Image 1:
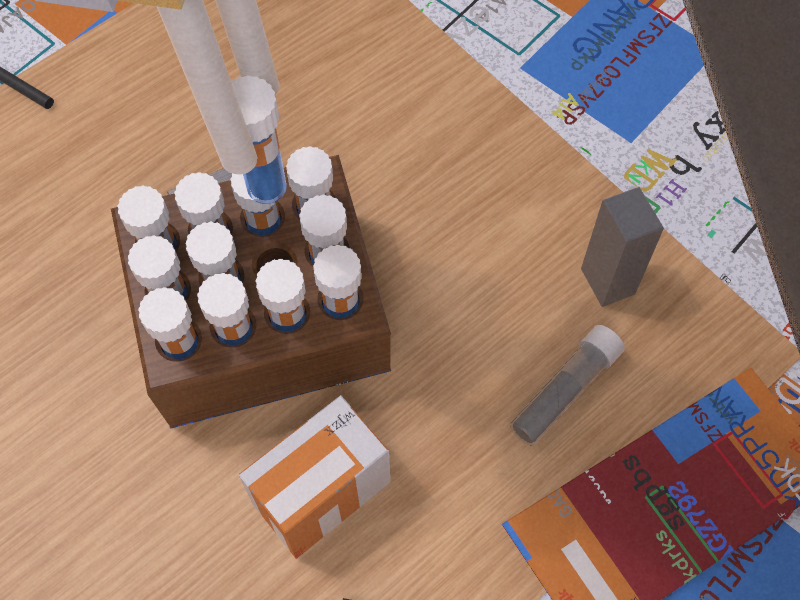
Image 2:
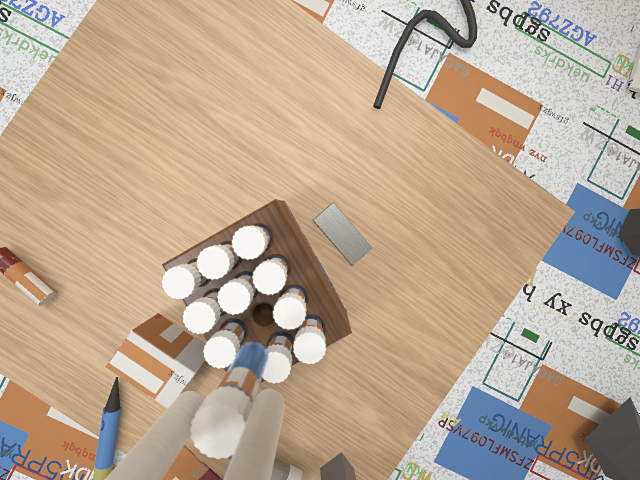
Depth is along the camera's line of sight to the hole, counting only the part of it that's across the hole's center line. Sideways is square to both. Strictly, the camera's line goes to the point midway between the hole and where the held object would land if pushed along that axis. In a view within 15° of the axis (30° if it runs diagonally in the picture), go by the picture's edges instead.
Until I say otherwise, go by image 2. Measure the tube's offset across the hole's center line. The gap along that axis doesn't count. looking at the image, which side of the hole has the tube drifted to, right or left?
right
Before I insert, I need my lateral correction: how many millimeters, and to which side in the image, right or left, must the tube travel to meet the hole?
4.9 mm, left
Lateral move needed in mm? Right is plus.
-4.9 mm
